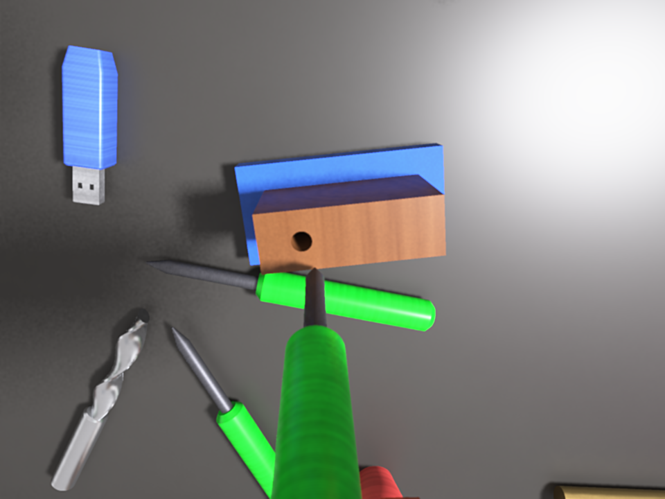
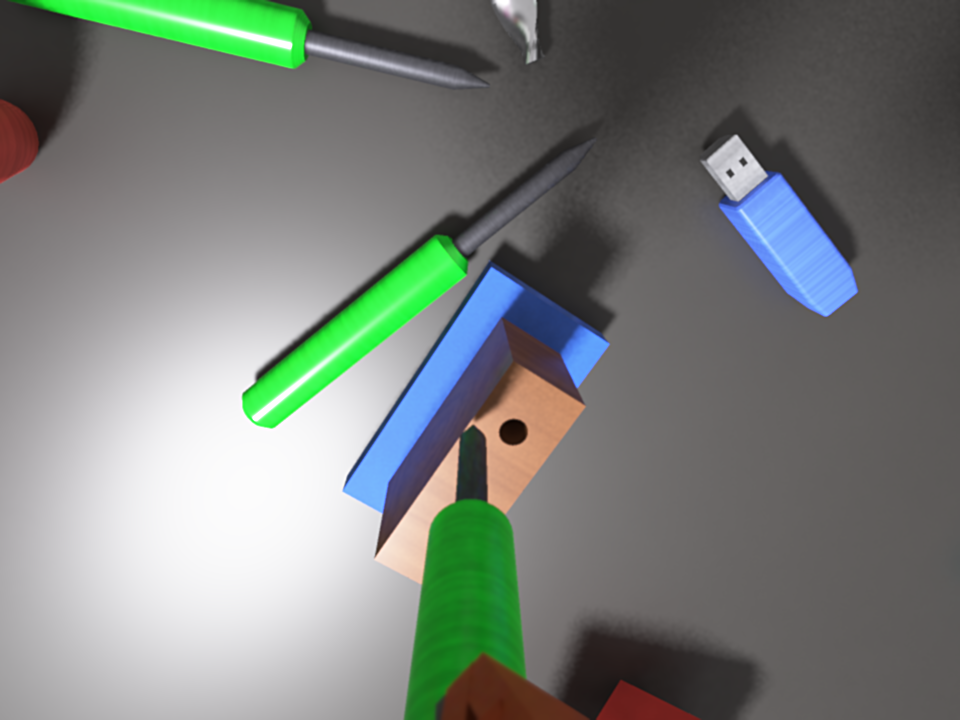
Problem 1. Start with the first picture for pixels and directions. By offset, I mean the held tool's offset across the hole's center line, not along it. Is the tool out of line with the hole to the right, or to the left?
right
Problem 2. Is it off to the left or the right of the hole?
right
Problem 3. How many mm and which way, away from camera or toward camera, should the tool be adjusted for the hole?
7.0 mm toward the camera.
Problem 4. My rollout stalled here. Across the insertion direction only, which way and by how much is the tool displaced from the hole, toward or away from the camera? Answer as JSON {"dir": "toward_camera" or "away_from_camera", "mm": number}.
{"dir": "away_from_camera", "mm": 7.0}
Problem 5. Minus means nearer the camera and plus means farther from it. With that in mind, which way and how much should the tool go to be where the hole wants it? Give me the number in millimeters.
-7.0 mm
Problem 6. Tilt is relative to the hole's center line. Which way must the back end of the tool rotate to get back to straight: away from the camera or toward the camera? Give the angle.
Toward the camera, 3°
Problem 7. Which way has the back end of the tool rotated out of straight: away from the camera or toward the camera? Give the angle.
Away from the camera, 3°
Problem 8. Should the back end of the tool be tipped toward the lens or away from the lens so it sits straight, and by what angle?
Toward the lens, 3°
